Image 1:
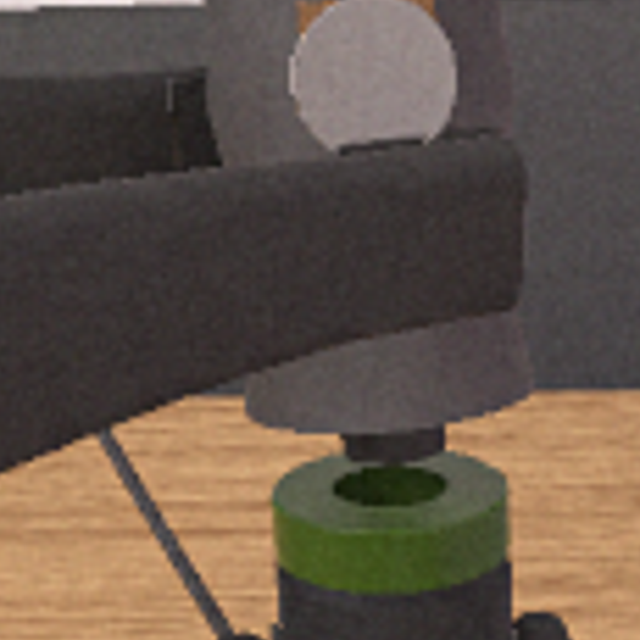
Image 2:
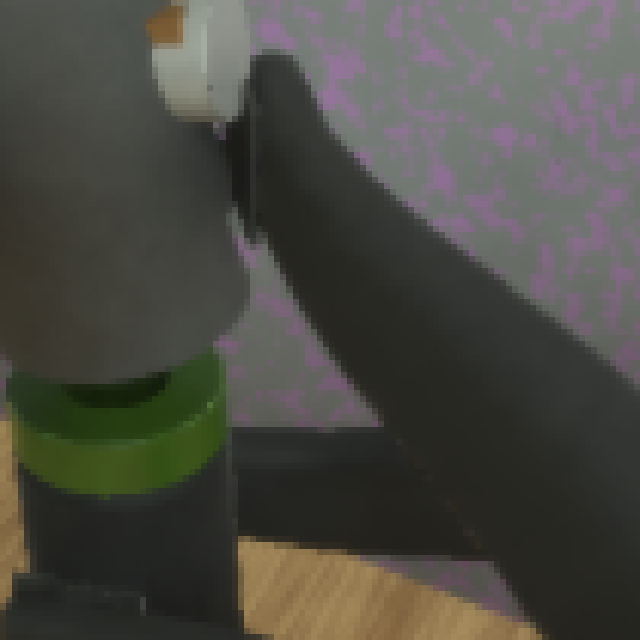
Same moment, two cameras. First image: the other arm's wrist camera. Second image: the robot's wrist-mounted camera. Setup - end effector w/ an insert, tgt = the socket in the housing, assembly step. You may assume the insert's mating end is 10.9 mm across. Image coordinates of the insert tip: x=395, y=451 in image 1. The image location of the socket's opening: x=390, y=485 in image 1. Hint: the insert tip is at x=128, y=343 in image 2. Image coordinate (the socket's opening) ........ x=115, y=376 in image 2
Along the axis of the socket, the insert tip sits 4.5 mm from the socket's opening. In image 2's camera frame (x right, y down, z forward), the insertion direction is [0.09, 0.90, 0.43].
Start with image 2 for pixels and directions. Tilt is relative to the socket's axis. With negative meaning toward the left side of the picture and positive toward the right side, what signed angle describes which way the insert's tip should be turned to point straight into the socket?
-6°

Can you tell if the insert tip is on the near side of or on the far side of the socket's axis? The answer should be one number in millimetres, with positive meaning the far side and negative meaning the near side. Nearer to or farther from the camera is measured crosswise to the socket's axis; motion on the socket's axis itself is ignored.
-0.3

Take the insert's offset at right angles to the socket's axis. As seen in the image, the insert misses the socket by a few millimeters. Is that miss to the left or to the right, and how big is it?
To the right, 1.9 mm
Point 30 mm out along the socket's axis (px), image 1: x=380, y=198
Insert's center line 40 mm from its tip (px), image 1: x=356, y=42
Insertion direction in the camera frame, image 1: [0.02, 0.90, 0.44]
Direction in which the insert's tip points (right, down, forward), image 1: [0.09, 0.93, 0.36]
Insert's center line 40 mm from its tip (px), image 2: x=59, y=29
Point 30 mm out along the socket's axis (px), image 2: x=92, y=145
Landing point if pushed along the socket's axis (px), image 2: x=132, y=376
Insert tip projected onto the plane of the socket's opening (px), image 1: x=396, y=491

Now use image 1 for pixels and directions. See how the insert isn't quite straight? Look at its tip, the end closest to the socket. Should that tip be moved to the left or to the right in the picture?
Left

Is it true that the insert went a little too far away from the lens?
No

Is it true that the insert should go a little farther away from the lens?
Yes
